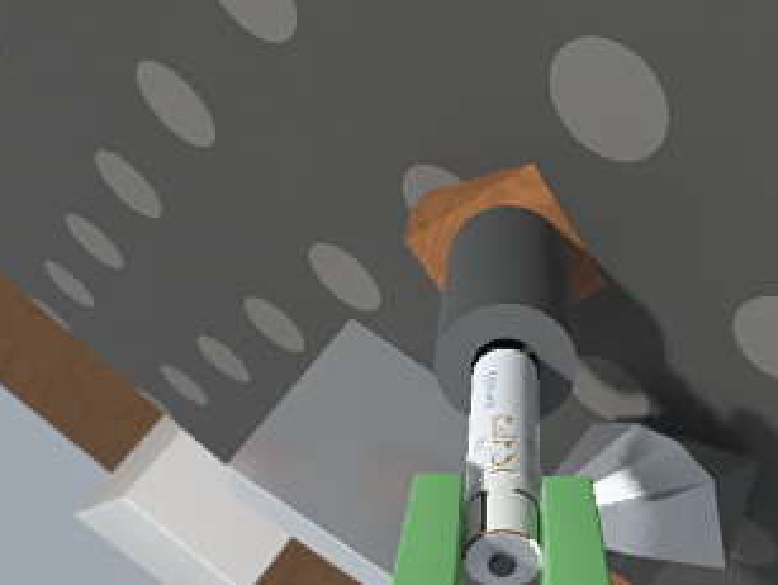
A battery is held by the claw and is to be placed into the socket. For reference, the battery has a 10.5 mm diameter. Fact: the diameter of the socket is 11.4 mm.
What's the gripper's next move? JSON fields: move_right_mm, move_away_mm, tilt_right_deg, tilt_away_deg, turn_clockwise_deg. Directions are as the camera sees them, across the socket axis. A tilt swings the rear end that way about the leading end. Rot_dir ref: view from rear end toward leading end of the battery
{"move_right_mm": 0.1, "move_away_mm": 0.0, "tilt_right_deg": 0, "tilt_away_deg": 0, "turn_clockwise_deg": 0}
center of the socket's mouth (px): (506, 368)
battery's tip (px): (505, 375)
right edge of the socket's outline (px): (540, 369)
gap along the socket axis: 2.2 mm
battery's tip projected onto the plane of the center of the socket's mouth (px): (505, 368)
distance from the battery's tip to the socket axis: 0.1 mm
